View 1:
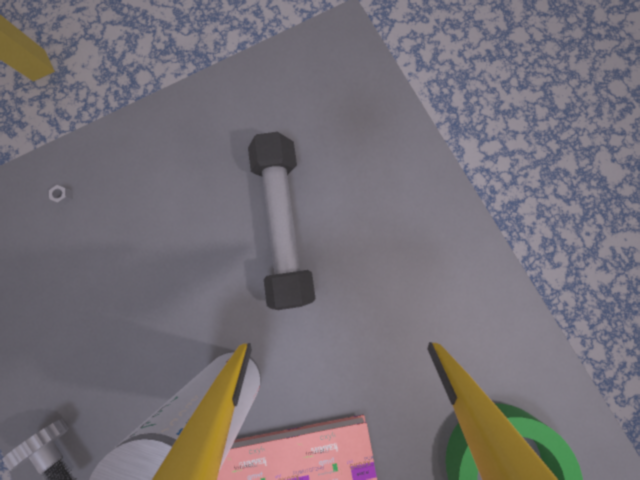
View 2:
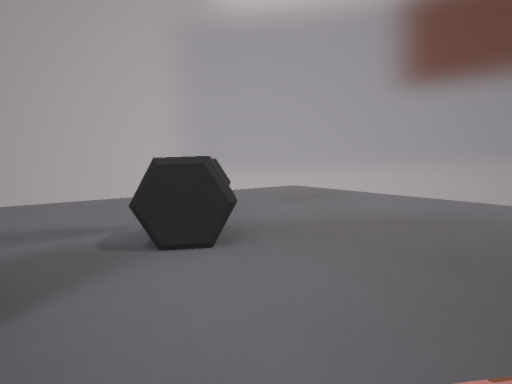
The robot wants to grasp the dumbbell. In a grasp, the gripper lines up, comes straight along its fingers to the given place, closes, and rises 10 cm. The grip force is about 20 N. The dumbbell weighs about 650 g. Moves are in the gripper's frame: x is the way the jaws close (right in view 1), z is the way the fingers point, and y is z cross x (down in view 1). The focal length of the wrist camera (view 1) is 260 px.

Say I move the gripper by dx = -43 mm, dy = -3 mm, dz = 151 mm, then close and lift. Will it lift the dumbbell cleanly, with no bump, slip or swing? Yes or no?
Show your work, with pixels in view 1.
Open fingertips: (241, 214) and (326, 213)
Their height above the table: 19 mm
Way in: clear.
The fingers overlap it by 17 mm from their tips.
Width at the pads: 24 mm
Once gripped, the pads press on it about 10° from head-on.
Weight: about 650 g
Center of mass: (280, 220)
The pads can hold that.
Answer: Yes

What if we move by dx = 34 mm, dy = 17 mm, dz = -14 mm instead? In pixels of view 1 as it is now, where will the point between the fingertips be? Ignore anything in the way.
(415, 397)

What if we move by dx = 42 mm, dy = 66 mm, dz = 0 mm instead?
(405, 420)

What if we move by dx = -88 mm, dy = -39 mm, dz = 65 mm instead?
(191, 215)

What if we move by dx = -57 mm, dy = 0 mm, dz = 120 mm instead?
(264, 230)
